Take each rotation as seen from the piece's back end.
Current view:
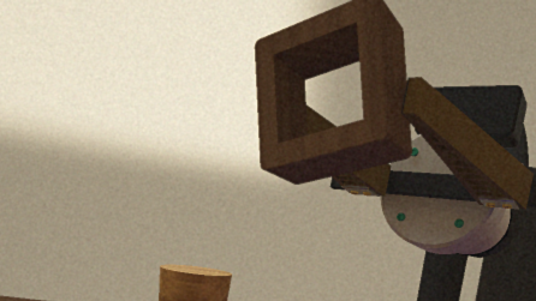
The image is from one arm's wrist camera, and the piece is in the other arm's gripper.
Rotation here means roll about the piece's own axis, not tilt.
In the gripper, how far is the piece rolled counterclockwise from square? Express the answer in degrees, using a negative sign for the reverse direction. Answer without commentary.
-15.8

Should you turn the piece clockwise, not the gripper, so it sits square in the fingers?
No
